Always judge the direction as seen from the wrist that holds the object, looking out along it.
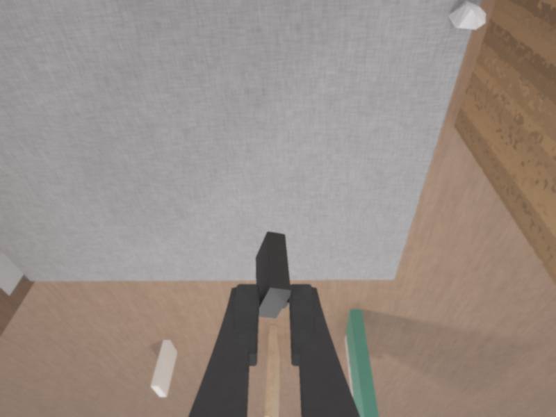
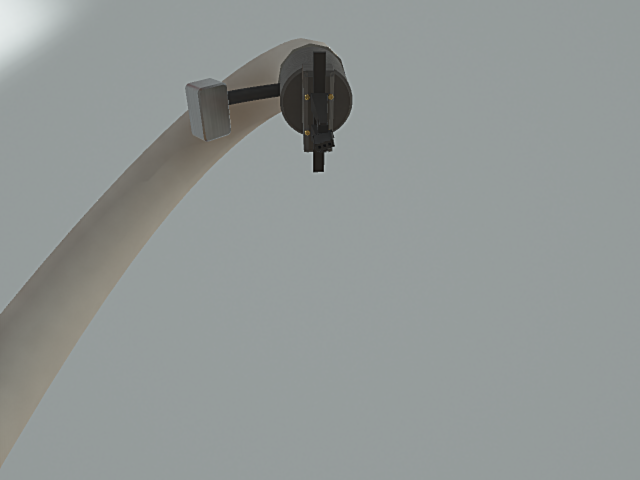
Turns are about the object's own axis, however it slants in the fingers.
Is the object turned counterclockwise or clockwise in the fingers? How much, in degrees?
17 degrees clockwise
